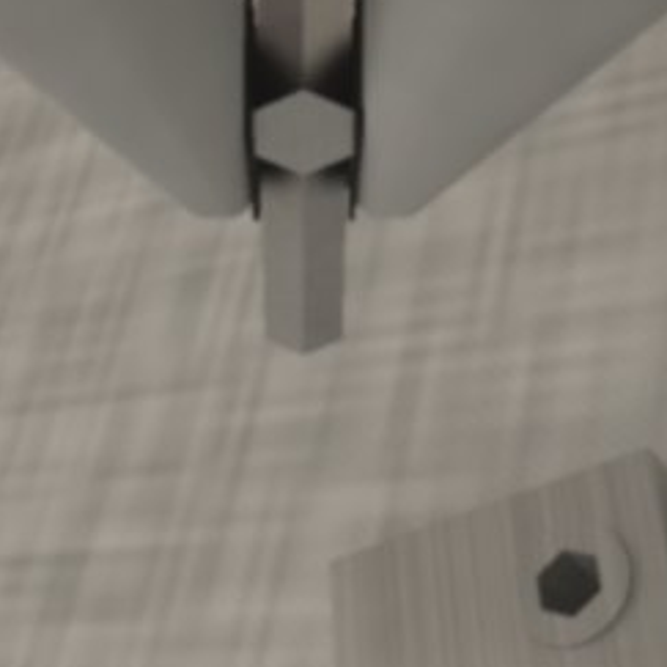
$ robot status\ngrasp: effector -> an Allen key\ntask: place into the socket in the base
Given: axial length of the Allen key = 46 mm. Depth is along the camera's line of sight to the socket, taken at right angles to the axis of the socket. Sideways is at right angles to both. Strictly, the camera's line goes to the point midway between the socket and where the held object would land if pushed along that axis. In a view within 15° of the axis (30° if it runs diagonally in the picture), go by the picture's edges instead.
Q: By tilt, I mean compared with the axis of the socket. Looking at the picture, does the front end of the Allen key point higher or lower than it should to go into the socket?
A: lower
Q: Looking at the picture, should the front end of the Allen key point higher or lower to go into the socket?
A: higher
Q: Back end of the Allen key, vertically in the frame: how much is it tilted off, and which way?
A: 29°, up
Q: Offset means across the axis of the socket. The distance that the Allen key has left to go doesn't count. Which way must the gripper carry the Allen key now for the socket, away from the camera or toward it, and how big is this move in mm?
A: Away from the camera, 1 mm.
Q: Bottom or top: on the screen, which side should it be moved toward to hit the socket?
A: bottom
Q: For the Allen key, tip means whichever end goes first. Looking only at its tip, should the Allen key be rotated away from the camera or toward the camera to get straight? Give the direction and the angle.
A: Toward the camera, 17°
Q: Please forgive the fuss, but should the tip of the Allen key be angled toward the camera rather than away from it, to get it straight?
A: Yes
